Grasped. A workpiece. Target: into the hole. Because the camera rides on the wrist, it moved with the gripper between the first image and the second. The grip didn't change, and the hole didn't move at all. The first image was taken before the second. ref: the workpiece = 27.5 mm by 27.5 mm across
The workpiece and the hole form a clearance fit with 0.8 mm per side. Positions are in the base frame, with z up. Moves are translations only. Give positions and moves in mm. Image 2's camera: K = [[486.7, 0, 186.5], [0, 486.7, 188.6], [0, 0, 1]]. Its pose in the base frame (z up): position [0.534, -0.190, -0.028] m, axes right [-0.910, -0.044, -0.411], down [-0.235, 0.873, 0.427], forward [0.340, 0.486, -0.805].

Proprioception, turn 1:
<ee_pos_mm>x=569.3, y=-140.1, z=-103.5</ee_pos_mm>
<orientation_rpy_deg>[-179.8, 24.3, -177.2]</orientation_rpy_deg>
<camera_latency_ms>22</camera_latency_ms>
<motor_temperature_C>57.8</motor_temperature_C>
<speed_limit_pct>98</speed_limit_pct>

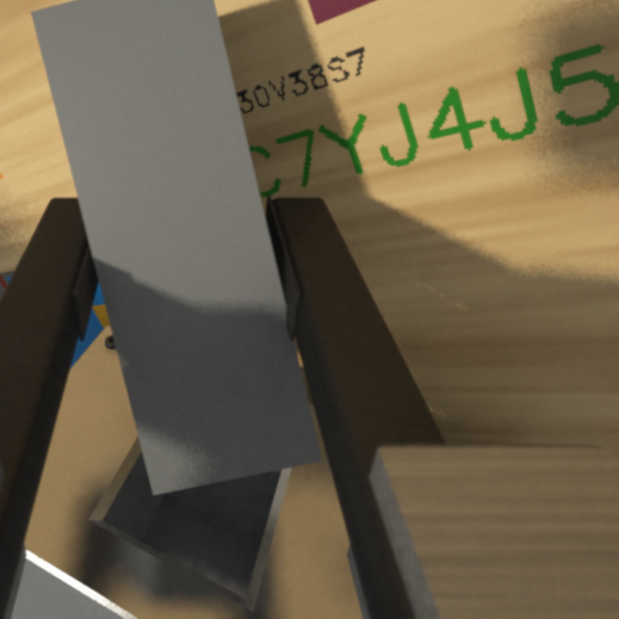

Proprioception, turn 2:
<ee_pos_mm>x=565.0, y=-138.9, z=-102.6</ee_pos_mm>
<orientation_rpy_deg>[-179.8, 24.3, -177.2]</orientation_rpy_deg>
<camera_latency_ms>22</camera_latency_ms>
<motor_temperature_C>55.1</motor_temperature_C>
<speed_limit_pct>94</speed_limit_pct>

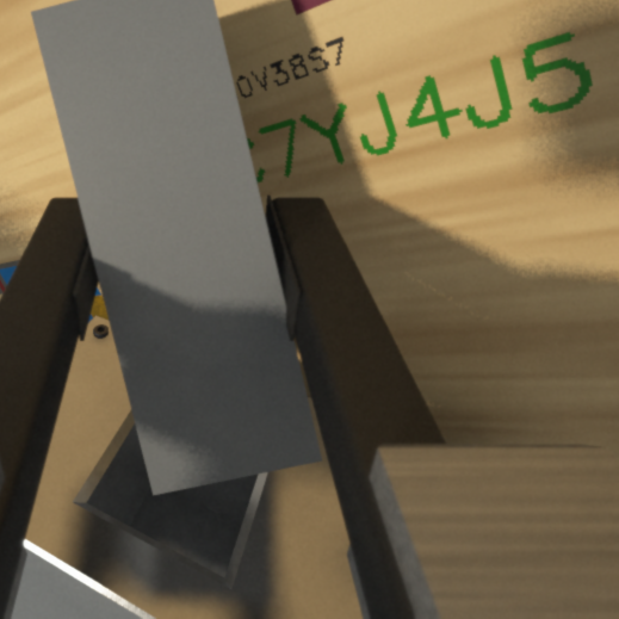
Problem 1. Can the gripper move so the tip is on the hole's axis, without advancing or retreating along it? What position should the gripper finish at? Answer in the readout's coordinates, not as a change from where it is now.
x=574.0, y=-138.9, z=-102.1
